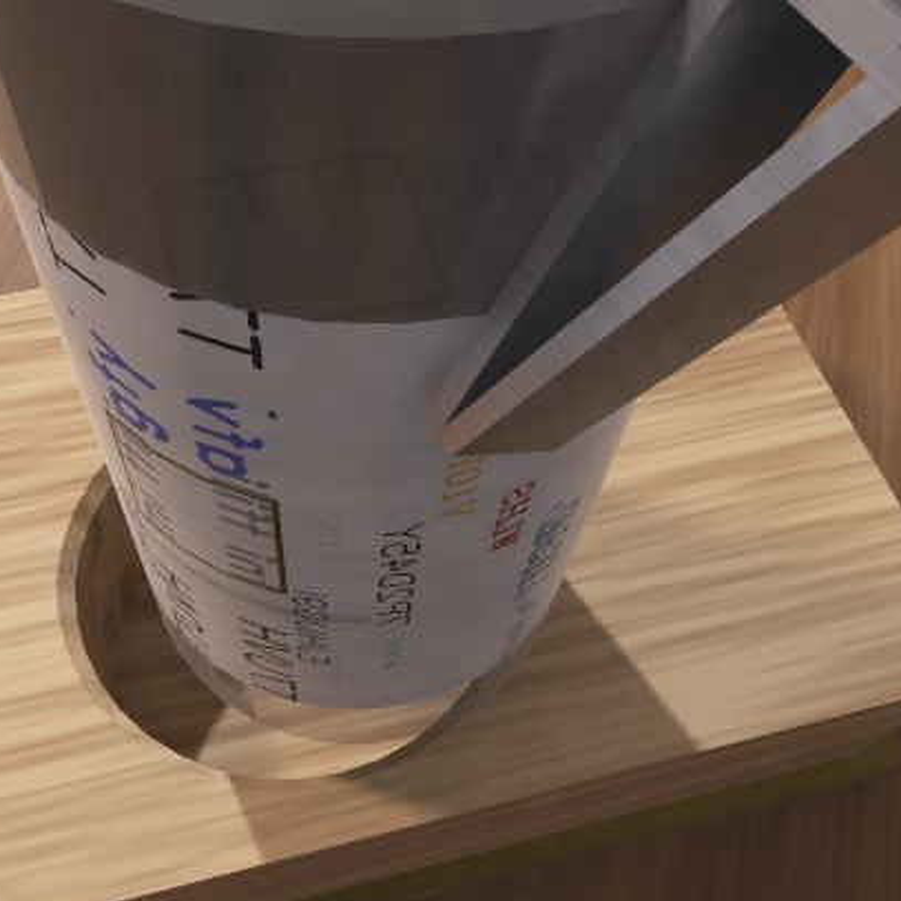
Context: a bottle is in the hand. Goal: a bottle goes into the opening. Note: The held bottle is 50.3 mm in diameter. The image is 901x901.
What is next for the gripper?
Move the bottle 8.6 mm left and 3.5 mm away from the camera. Then slide it straight in.

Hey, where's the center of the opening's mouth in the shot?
[287, 562]

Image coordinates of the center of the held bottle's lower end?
[353, 560]

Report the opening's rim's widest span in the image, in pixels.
430 px

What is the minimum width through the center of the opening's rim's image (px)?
382 px

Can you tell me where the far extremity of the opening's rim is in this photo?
[284, 389]

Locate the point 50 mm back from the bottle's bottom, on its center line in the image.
[360, 278]

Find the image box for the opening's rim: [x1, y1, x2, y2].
[71, 390, 502, 773]

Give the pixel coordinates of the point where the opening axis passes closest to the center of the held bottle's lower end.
[285, 539]

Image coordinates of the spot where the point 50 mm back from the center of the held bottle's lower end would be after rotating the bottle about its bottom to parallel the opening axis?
[360, 288]

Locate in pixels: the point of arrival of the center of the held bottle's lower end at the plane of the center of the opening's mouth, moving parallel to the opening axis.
[352, 583]

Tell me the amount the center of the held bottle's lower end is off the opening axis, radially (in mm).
9.3 mm
